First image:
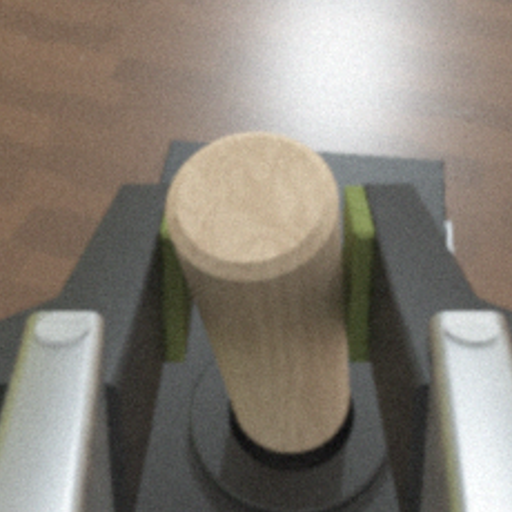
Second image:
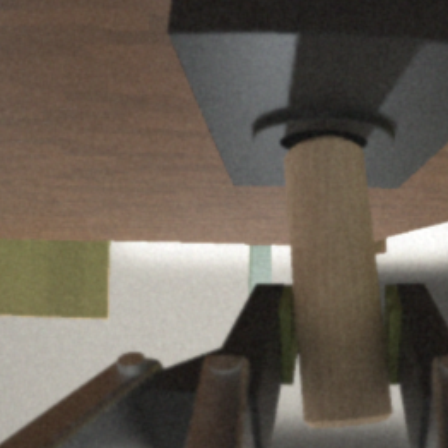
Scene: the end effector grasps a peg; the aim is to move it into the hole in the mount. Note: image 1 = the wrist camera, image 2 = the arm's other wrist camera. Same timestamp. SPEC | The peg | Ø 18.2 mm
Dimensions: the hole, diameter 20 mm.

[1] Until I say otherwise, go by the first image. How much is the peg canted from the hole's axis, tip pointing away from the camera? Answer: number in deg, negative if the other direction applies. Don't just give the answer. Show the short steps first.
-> Tip at (291, 396)
50 mm back along its center line: (259, 241)
If it were straight, that would be at (299, 176)
The difference has a component of 60.3 px nearer to the camera
At about 6.49 px/mm, that's 60.3 / 6.49 = 9.3 mm
Its rear end leans asin(9.3 / 50) = 11° that way, so its tip points further from the camera
=> 11
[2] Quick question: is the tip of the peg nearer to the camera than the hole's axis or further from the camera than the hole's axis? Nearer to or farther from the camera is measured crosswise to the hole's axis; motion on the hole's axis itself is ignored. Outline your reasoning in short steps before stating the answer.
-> The first image: tip at (291, 396), hole at (291, 410)
The second image: tip at (323, 152), hole at (323, 143)
Let g be the gap along the axis, d the offset away from the first image's camera, and s the offset to the right in the first image
s ≈ 0.0 mm
In the first image it looks 2.2 mm out along the axis: 0.49 g + 0.87 d = 2.2
In the second image it looks 2.1 mm out along the axis: 0.96 g + 0.28 d - 0.01 s = 2.1
Solving: g = 1.7 mm, d = 1.6 mm
=> further
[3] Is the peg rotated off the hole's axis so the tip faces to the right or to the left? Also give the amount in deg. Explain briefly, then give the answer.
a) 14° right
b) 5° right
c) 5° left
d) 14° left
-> Tip at (291, 396)
50 mm back along its center line: (259, 241)
If it were straight, that would be at (299, 176)
The difference has a component of 36.4 px to the left
At about 8.64 px/mm, that's 36.4 / 8.64 = 4.2 mm
Its rear end leans asin(4.2 / 50) = 5° that way, so its tip points to the right
=> b
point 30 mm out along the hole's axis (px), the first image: (295, 296)
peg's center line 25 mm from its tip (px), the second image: (333, 258)
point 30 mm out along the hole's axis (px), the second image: (322, 276)
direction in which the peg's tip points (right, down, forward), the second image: [-0.09, -0.96, 0.26]
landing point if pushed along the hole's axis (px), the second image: (323, 145)
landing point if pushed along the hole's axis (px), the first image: (291, 401)
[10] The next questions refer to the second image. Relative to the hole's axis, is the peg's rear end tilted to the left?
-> no
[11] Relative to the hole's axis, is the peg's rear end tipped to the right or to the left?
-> right
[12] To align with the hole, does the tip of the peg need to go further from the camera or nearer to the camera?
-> nearer
